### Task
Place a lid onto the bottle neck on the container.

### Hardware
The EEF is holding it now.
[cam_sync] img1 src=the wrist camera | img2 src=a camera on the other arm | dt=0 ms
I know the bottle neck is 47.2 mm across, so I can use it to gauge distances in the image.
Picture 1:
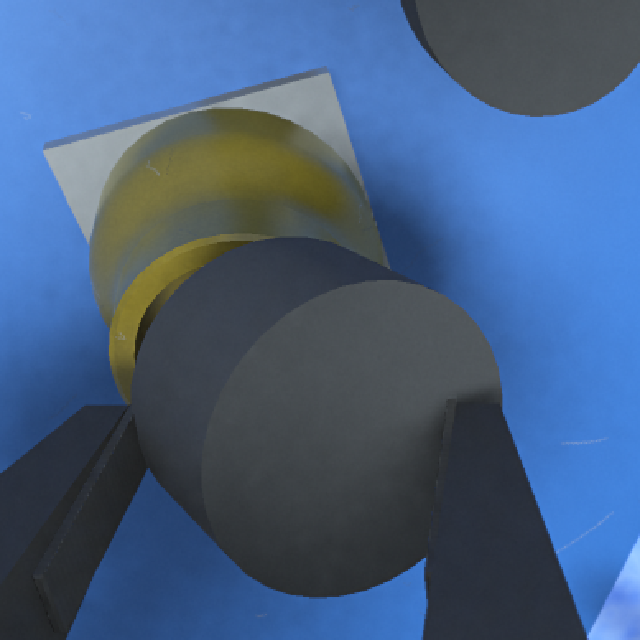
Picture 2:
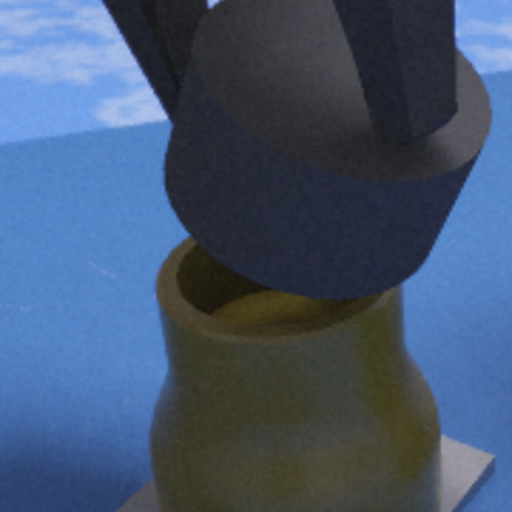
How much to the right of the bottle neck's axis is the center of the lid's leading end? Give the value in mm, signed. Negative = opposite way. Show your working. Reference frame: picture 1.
Leading end at (283, 386), bottle neck at (248, 358)
Gap along the axis ≈ 17.0 mm
Pushed straight on, it lands at (278, 341)
Its miss has a component of 31.4 px to the right
Scale that way ≈ 5.68 px/mm
Offset = 31.4 / 5.68 = 5.5 mm
Answer: 5.5
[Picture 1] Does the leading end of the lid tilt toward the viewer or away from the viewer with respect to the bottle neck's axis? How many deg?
6° away
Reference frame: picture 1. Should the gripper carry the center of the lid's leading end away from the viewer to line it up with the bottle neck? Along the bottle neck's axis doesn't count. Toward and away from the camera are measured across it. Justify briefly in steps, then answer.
Picture 1: leading end at (283, 386), bottle neck at (248, 358)
Picture 2: leading end at (302, 191), bottle neck at (277, 266)
Let g be the gap along the axis, d the offset away from picture 1's camera, and s the offset to the right in picture 1
s ≈ 5.5 mm
In picture 1 it looks 4.9 mm out along the axis: 0.46 g + 0.89 d - 0.03 s = 4.9
In picture 2 it looks 13.0 mm out along the axis: 0.84 g - 0.31 d - 0.43 s = 13.0
Solving: g = 17.1 mm, d = -3.2 mm
Answer: yes
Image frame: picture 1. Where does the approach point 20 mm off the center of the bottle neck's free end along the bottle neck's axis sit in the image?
(251, 413)
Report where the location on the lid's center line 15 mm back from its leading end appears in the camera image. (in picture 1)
(325, 416)
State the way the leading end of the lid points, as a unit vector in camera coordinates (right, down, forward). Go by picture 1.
[-0.63, -0.36, 0.69]
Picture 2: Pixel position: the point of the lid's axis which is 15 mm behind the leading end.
(324, 130)
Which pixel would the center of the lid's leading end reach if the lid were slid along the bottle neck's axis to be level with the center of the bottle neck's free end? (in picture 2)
(308, 270)
